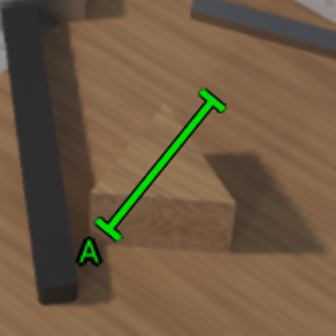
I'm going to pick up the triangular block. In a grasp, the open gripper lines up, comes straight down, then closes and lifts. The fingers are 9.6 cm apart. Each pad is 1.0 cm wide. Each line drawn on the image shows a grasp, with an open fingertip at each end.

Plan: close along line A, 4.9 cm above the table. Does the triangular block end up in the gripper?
No
